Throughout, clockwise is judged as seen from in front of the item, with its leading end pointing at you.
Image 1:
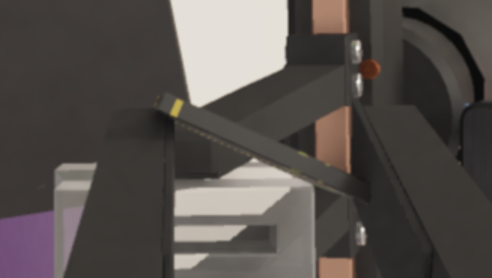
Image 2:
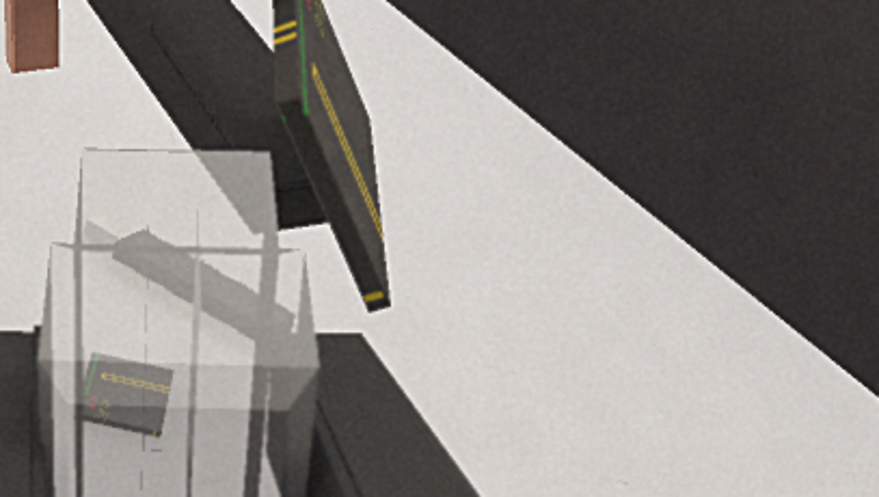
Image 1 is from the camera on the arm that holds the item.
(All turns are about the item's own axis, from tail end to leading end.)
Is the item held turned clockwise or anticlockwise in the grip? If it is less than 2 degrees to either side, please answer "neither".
anticlockwise
